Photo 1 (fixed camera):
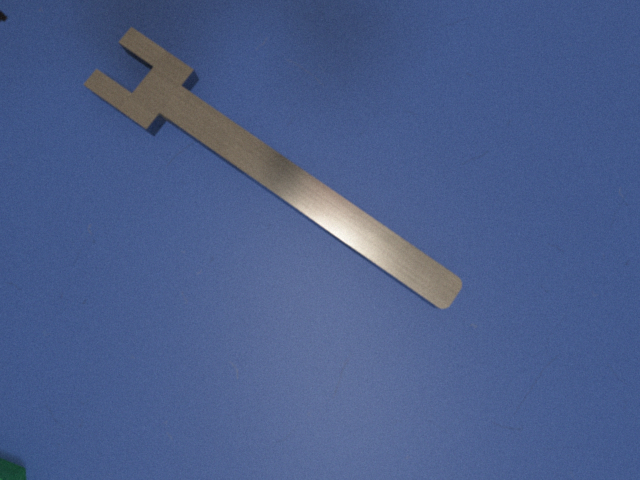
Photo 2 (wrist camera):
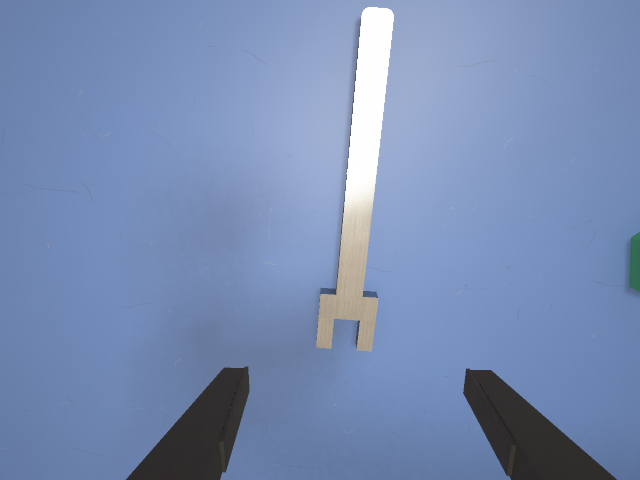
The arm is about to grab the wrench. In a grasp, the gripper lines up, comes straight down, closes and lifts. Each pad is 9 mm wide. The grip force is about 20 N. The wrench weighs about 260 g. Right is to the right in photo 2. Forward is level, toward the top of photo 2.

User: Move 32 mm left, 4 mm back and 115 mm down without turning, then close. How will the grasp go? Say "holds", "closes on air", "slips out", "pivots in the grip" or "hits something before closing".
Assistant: hits something before closing

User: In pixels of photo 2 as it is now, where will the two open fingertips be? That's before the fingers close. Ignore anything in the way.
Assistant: [232, 266] and [342, 267]

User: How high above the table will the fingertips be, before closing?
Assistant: 7 mm

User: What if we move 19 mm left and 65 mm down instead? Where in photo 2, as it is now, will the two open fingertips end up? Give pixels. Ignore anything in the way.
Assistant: [235, 293] and [376, 294]

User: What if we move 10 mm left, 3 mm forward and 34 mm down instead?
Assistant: [239, 317] and [408, 318]

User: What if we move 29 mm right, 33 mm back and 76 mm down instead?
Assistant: [335, 344] and [463, 345]

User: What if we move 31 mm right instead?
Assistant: [351, 379] and [567, 381]

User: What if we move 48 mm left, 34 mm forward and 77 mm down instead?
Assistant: [175, 216] and [313, 216]

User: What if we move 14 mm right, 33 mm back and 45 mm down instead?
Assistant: [303, 379] and [452, 381]

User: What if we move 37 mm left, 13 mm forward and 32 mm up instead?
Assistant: [51, 414] and [350, 417]

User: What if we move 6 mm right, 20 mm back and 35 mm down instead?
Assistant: [282, 367] and [444, 369]
